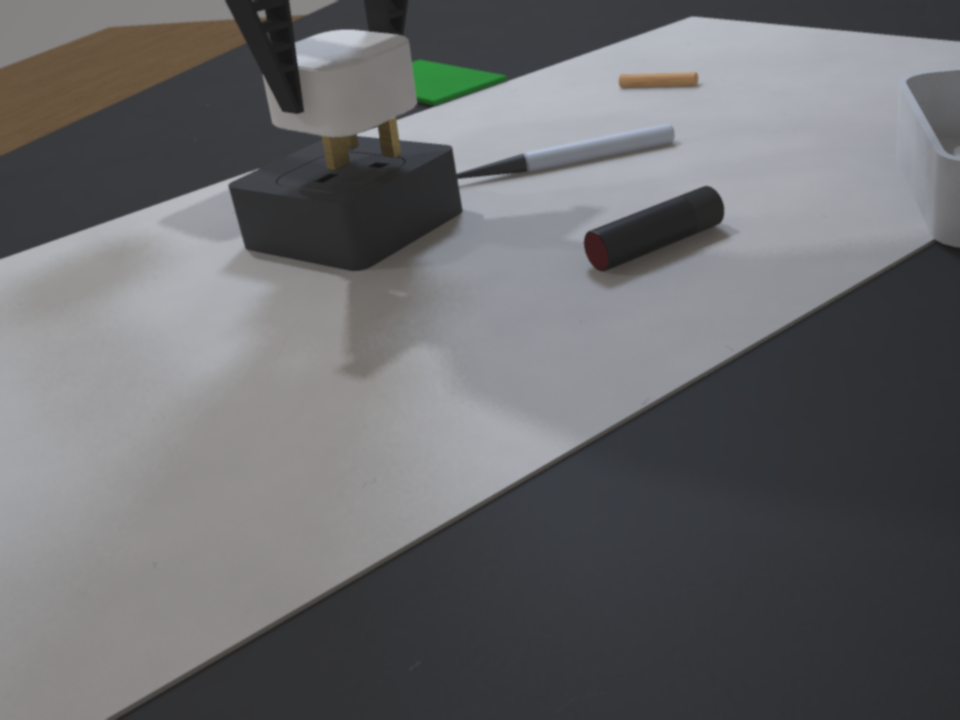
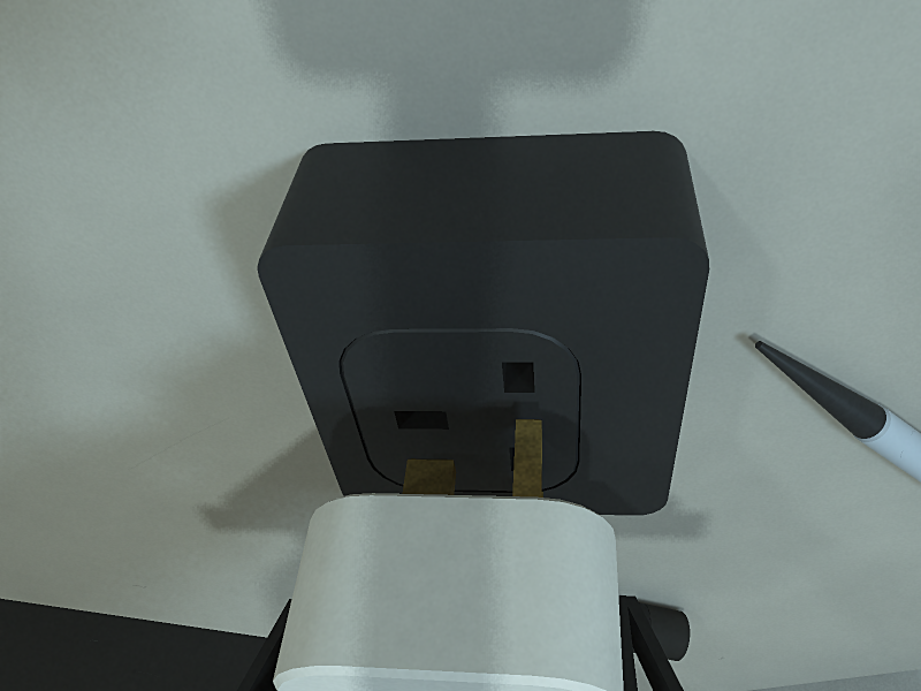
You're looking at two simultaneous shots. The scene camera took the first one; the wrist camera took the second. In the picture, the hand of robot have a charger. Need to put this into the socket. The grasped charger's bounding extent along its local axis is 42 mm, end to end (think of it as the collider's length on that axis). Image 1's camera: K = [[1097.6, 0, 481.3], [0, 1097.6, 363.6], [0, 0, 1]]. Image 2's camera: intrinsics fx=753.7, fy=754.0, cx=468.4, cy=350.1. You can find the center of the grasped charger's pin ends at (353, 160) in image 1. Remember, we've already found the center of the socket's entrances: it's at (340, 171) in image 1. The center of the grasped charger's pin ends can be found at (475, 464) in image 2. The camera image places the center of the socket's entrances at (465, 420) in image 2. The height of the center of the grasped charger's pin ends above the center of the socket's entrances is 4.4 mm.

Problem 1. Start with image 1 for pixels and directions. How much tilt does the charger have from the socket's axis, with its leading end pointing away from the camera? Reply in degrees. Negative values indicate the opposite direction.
+2
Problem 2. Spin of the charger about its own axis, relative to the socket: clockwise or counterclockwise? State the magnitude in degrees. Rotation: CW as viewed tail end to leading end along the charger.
0°
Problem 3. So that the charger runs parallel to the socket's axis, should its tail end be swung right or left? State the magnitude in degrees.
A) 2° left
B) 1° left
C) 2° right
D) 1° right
A
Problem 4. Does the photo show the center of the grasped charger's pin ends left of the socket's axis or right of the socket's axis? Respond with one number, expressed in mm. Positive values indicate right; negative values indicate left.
+5.5
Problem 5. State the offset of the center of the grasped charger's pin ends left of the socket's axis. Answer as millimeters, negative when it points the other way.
-5.5
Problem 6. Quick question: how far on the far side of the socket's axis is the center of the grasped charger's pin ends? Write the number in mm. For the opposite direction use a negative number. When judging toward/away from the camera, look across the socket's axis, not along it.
-3.8
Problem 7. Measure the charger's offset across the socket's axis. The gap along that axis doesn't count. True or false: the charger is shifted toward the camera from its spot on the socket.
True
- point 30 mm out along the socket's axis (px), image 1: (323, 92)
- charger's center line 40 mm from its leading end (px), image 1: (335, 52)
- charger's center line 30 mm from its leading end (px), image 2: (461, 641)
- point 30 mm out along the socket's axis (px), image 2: (447, 587)
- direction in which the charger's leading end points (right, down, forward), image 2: [0.08, -0.76, 0.64]
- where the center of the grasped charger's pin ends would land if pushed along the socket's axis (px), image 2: (477, 443)
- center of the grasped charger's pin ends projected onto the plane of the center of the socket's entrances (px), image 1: (355, 171)
